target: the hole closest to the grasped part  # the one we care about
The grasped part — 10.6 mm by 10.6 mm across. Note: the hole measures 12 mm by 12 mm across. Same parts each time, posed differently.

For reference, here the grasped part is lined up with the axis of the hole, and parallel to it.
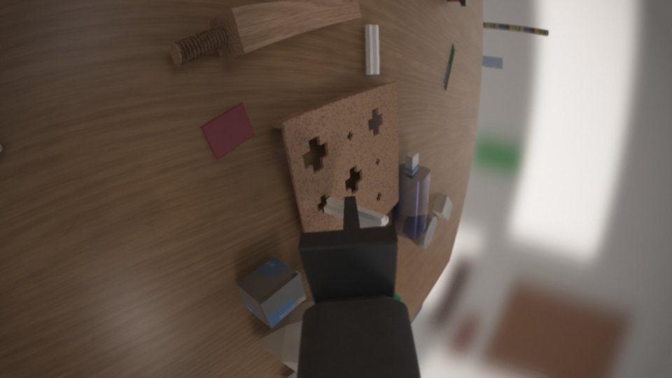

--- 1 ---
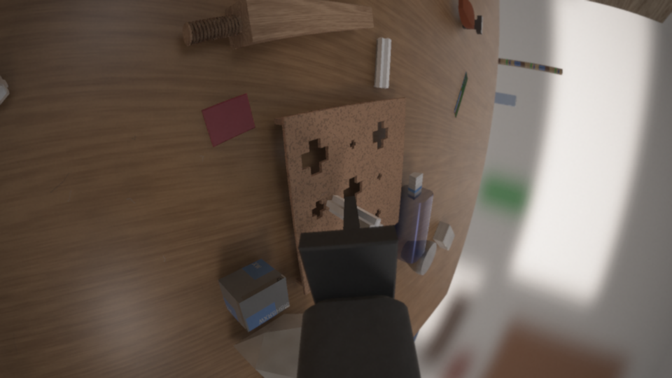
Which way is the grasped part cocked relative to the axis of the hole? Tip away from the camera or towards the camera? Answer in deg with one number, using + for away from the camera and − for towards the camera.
9
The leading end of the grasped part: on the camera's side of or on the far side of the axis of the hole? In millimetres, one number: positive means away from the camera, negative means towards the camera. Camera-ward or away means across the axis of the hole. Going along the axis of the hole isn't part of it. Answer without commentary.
8.4
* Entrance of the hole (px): x=319, y=209
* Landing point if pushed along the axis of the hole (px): x=331, y=202
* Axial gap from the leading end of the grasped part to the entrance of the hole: 1.1 mm

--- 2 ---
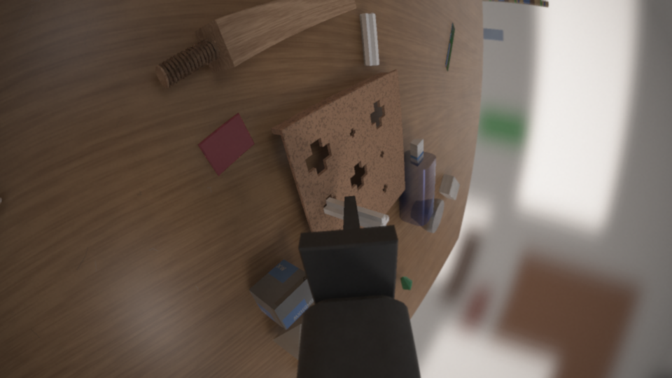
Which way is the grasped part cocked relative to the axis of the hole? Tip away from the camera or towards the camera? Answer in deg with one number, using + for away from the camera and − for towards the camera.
0
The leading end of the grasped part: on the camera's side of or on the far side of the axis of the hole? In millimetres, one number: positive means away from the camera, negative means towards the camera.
-1.4
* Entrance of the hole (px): x=330, y=203
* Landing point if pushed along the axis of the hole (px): x=328, y=205
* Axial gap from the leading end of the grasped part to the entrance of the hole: 0.2 mm

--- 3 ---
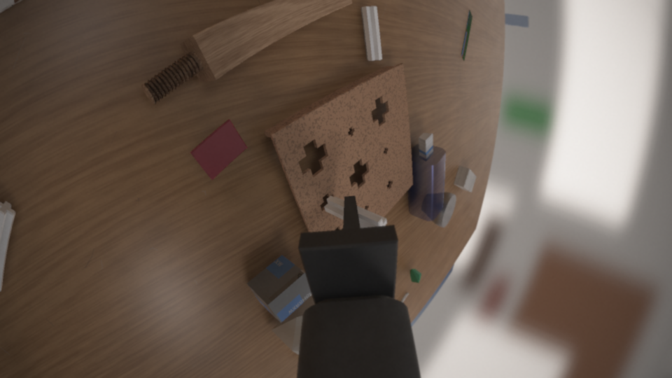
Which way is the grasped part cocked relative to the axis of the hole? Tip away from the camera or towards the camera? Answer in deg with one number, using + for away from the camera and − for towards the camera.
0
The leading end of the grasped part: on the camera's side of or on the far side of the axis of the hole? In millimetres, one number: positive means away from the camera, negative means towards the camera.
-0.5
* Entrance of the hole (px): x=327, y=202
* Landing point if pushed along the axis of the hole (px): x=327, y=202
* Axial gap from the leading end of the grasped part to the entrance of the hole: 2.4 mm

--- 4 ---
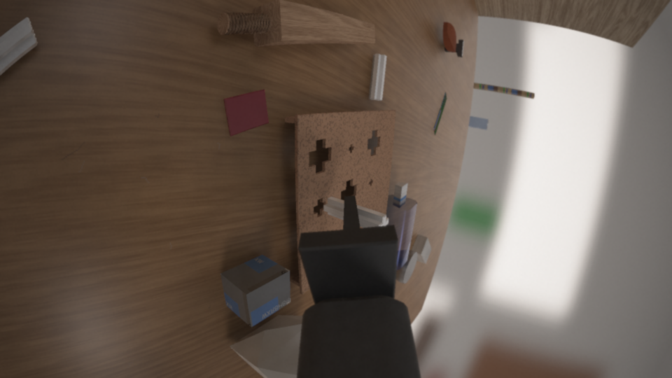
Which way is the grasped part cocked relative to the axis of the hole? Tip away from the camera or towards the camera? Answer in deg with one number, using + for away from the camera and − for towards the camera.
2
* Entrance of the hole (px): x=320, y=207
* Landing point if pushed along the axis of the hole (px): x=321, y=202
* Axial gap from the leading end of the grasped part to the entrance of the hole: 6.1 mm

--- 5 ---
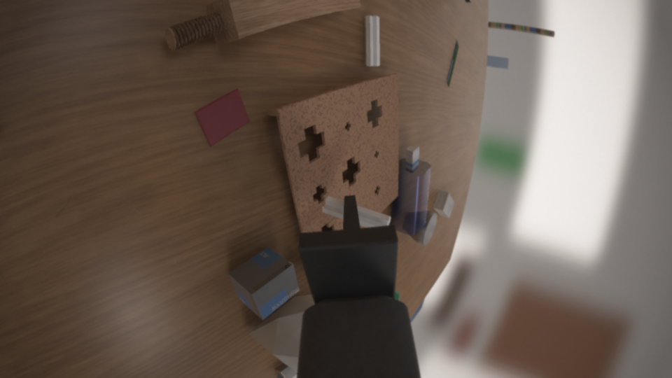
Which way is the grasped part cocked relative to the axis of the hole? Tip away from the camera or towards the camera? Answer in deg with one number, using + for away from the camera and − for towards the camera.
-19
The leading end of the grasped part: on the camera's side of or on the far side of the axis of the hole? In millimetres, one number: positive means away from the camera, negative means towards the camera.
0.0
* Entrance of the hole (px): x=320, y=194
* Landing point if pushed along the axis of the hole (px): x=317, y=200
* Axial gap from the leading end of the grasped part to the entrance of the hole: 6.9 mm
